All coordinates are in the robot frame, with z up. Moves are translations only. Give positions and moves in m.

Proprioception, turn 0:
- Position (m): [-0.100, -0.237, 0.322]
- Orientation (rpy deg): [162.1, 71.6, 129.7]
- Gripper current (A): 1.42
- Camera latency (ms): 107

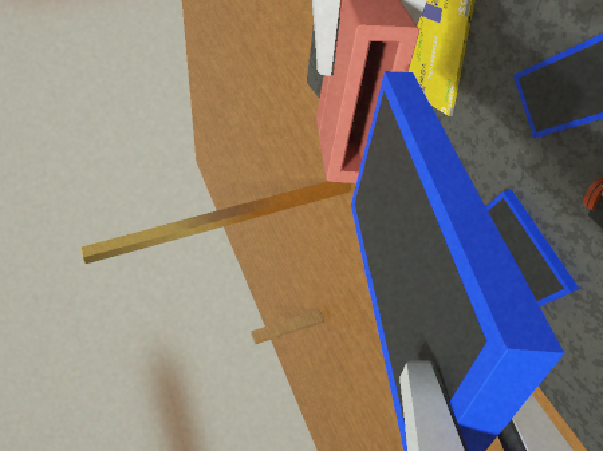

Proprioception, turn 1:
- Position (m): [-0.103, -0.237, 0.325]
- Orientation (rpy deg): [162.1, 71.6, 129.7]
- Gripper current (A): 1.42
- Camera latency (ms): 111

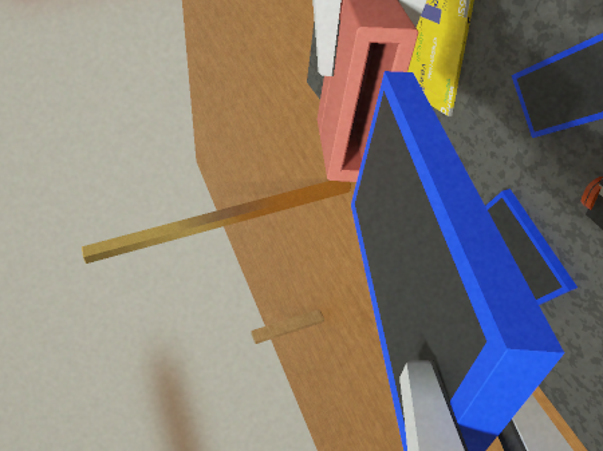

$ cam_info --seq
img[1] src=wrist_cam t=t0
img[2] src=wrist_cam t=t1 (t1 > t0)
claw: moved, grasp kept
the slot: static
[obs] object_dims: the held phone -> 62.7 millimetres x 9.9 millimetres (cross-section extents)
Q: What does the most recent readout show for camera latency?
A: 111 ms

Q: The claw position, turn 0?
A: [-0.100, -0.237, 0.322]
